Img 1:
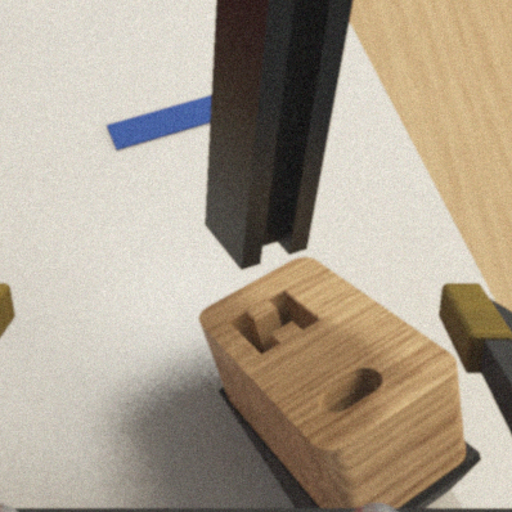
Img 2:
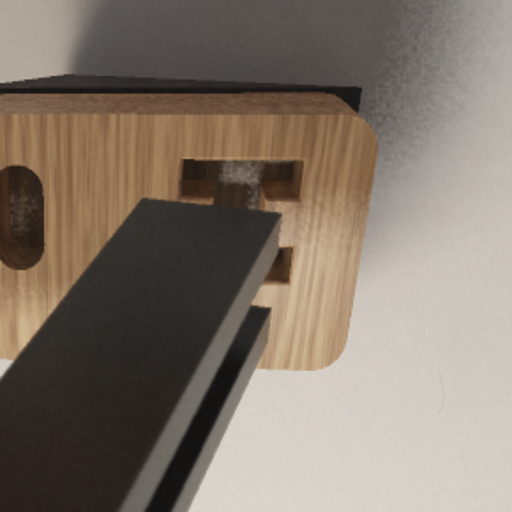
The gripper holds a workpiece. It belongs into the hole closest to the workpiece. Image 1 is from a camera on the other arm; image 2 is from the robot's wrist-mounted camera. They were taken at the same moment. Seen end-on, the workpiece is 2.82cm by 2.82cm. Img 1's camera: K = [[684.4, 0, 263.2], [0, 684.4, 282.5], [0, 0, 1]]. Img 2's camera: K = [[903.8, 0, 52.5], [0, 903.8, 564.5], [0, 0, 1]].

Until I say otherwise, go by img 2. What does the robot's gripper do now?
Tilt the workpiece's rear end 15.1° right and 13.1° toward the top of the picture, pivoting on its leading end. Move the workpiece 7.3 mm right. Then guide it straight in.
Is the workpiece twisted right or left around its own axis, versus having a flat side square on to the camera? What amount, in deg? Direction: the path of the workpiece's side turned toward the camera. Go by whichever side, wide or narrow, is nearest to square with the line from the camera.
left, 26.2°
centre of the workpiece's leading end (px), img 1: (255, 237)
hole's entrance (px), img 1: (272, 320)
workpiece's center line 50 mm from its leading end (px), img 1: (269, 117)
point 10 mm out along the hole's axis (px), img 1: (267, 301)
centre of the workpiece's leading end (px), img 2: (207, 271)
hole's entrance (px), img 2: (237, 222)
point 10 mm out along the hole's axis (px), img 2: (238, 232)
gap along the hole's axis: 45.4 mm
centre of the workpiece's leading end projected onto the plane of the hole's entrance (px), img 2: (207, 222)
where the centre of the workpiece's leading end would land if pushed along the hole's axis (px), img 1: (281, 327)
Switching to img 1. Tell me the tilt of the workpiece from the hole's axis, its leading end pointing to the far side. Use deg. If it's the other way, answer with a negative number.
10.0
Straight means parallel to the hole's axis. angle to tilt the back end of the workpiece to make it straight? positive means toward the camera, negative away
-10.0°
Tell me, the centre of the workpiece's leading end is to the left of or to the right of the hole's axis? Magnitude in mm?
right, 2.8 mm
